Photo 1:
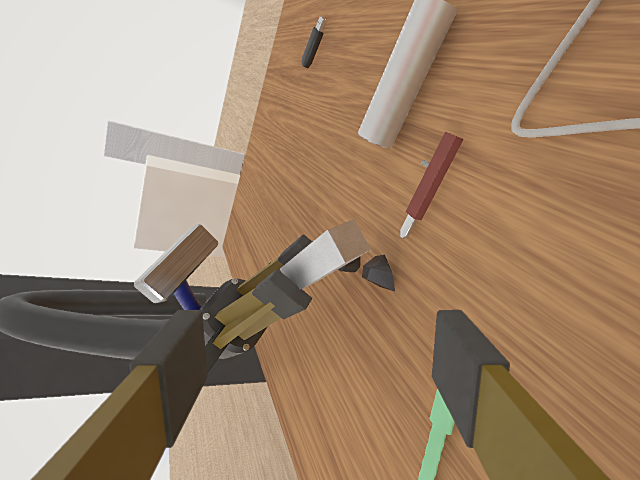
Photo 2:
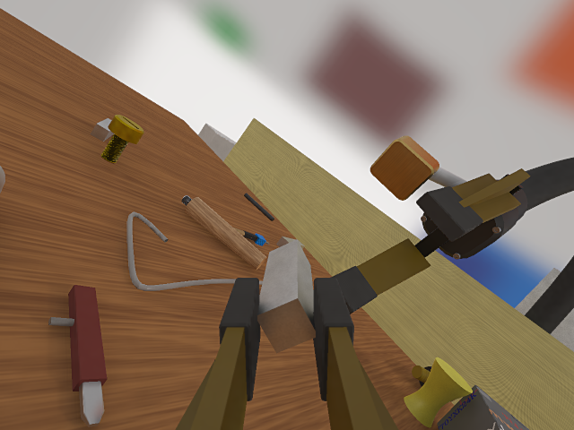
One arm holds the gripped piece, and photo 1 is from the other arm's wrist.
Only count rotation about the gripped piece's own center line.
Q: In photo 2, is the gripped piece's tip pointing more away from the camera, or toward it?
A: Away

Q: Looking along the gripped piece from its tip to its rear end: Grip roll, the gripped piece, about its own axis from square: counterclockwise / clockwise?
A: Clockwise
